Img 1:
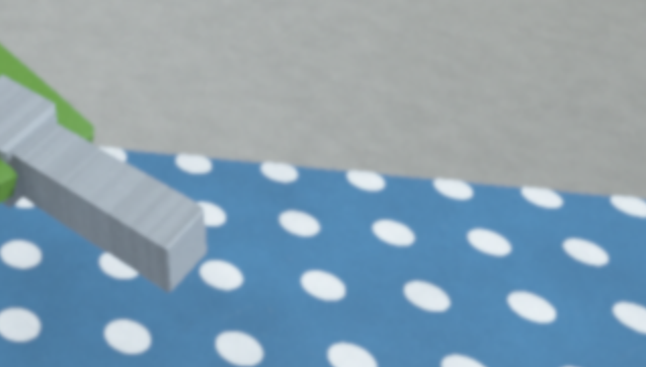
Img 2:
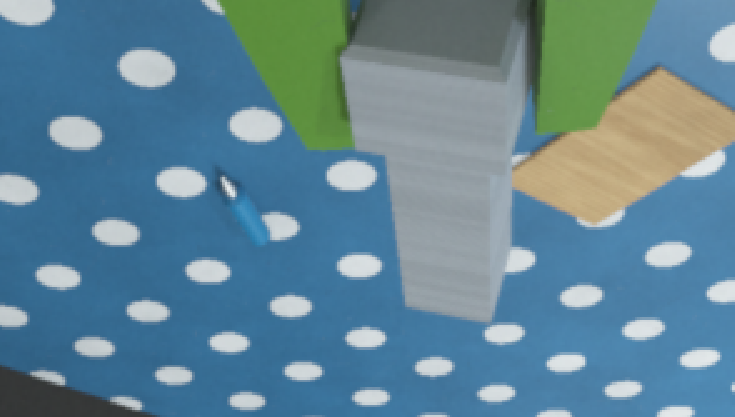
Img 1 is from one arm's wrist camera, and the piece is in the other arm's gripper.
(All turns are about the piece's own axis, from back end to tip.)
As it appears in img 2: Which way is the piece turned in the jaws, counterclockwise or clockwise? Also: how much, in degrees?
clockwise, 17 deg
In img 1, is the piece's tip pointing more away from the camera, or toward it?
toward
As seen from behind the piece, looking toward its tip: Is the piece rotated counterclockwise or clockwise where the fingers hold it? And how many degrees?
clockwise, 17 deg
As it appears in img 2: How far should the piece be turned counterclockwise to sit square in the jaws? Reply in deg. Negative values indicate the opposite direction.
17
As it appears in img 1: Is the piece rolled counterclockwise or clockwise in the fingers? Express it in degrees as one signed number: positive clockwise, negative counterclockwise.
-17
